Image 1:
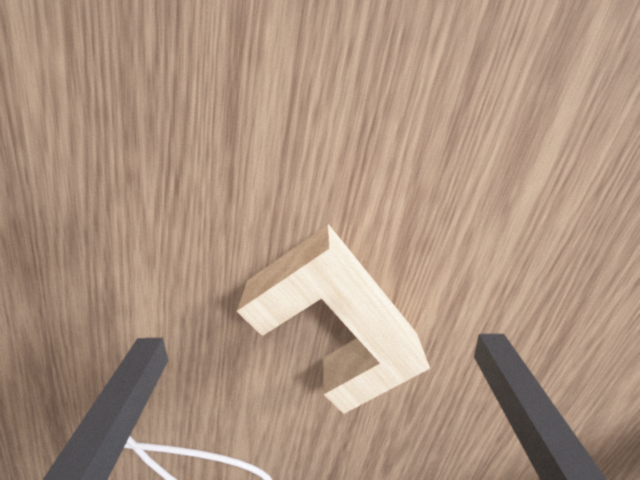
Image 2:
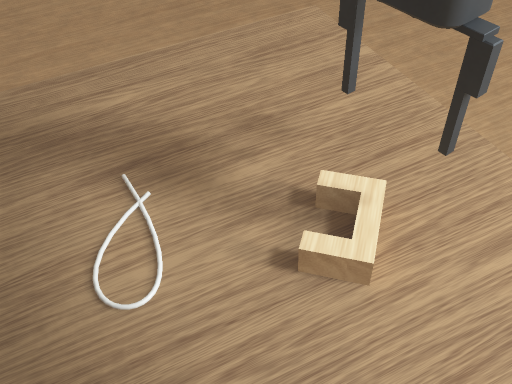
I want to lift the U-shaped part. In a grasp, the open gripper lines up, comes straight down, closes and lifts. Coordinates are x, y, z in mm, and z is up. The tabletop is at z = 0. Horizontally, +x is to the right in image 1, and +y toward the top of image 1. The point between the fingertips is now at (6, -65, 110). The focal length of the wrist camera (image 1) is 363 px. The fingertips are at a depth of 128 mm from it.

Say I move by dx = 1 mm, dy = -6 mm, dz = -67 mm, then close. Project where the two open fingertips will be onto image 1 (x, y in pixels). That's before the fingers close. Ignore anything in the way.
(218, 269) and (426, 266)

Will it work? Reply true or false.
false
